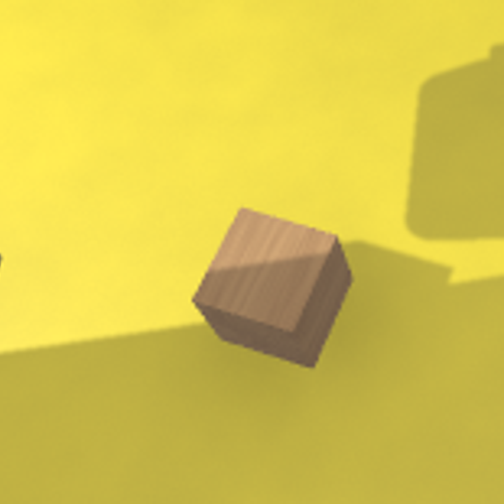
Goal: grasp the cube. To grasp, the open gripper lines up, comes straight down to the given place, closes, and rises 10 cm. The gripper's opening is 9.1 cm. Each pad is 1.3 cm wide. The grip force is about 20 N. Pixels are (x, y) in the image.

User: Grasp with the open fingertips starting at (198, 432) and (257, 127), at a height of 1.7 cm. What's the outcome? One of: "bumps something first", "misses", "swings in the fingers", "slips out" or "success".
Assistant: success
